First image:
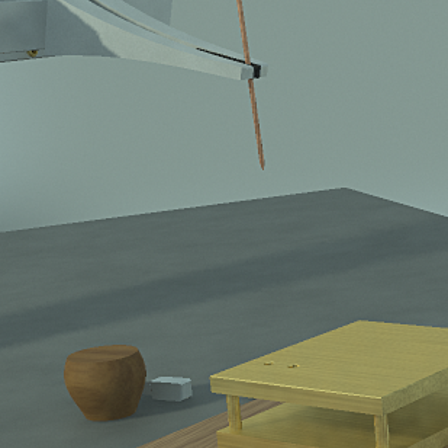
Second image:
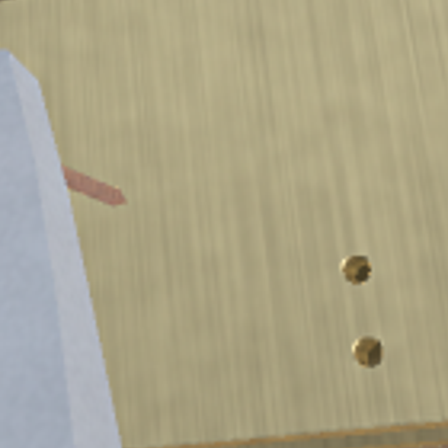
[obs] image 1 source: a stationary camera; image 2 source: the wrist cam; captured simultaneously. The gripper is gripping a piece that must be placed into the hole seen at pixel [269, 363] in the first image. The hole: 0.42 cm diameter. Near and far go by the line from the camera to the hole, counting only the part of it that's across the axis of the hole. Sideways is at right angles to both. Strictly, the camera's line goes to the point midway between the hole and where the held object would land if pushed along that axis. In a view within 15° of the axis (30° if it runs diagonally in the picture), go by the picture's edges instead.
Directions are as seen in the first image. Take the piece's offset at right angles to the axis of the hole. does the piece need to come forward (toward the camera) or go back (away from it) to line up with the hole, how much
back, 1 mm
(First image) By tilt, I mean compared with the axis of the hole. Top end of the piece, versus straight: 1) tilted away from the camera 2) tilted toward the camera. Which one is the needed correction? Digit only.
2
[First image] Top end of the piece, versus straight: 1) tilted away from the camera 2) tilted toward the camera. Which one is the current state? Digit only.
1
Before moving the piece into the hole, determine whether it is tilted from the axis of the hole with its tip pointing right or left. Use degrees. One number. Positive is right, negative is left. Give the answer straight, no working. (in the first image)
2.0
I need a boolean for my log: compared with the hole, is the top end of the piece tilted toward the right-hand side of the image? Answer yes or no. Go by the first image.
no
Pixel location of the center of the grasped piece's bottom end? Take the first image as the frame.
(263, 170)
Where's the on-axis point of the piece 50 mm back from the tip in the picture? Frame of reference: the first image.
(244, 36)
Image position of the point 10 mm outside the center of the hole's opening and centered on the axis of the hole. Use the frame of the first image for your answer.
(266, 338)
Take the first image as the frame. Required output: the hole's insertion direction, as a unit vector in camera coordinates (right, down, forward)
[0.07, 0.96, 0.27]
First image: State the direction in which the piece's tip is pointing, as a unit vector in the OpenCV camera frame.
[0.11, 0.97, 0.23]
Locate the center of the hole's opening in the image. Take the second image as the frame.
(368, 351)
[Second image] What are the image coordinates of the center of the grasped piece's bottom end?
(126, 202)
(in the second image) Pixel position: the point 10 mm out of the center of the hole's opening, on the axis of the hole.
(347, 341)
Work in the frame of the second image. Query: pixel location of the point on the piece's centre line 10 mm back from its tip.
(83, 184)
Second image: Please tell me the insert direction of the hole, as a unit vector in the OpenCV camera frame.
[0.54, 0.33, 0.78]
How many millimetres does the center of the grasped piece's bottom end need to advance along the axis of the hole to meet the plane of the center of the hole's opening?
76 mm
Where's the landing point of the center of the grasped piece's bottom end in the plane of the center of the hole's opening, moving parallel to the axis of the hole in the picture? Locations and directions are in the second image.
(344, 319)
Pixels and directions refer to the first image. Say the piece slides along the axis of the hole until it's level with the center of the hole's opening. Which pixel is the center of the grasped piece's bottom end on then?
(283, 362)
